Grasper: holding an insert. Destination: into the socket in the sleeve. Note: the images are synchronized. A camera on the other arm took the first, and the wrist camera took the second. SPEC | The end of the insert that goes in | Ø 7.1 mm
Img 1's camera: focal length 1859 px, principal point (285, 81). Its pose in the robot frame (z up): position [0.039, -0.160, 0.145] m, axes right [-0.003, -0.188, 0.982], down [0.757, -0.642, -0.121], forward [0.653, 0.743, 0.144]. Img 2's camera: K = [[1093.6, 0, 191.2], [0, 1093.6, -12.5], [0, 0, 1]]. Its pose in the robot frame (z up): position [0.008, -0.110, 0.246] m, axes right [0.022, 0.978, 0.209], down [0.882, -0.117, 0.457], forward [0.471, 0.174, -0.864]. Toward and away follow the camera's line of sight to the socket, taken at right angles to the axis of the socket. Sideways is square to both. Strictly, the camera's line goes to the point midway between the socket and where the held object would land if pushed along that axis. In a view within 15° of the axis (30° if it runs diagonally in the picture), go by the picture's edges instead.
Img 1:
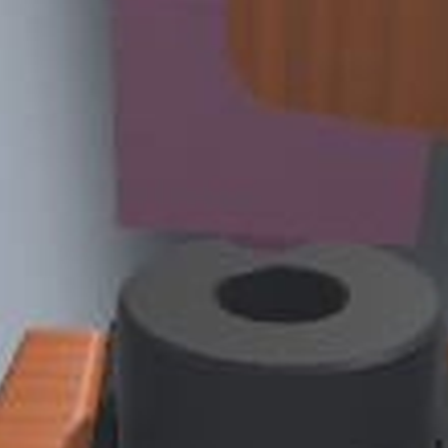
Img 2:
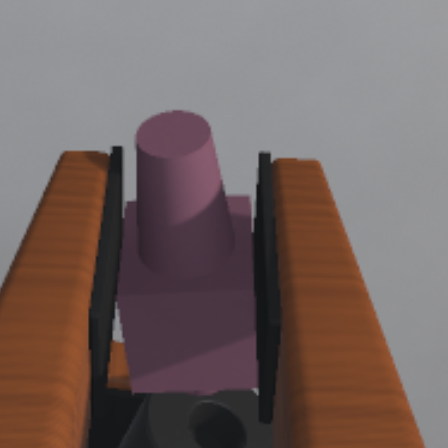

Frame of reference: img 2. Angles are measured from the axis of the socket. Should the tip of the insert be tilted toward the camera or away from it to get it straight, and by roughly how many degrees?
Toward the camera, 13°
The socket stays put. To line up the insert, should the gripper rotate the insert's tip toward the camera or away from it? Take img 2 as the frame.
Rotate the tip 13° toward the camera.
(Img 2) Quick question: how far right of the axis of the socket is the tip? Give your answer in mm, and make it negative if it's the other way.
-4.8
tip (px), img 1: (268, 202)
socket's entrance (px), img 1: (281, 293)
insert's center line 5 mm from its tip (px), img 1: (273, 135)
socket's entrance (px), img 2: (217, 428)
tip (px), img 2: (201, 371)
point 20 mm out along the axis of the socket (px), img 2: (285, 313)
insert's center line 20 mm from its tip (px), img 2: (186, 243)
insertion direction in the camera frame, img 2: [-0.37, 0.81, 0.45]
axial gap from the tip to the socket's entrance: 7.4 mm
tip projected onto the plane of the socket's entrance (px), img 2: (178, 412)
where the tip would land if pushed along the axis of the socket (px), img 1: (265, 331)
